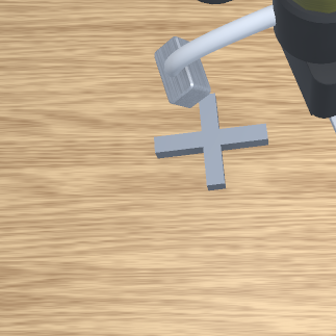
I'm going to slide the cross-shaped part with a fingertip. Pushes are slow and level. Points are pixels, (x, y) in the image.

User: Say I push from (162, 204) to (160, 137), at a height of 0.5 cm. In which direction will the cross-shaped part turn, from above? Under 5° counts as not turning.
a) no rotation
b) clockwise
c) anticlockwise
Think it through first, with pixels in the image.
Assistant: In the image, it goes mostly up.
The center of mass is at (211, 141).
The push's line passes left of the center of mass.
Pushing up, left of the center of mass, turns it clockwise.
Answer: b
